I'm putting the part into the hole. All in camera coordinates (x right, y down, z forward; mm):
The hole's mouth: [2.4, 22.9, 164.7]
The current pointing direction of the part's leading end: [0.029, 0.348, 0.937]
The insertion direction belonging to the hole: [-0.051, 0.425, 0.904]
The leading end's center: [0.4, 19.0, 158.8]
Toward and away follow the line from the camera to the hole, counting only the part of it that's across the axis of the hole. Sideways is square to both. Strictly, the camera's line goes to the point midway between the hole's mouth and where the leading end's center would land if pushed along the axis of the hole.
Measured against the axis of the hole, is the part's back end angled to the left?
yes
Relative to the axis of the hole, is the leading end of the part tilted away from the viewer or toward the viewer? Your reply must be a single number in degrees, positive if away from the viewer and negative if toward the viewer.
6
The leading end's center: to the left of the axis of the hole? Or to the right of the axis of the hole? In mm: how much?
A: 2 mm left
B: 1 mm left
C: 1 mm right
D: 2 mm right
A
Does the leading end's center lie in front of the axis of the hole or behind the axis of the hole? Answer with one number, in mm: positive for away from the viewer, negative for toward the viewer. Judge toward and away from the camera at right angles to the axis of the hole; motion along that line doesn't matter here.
1
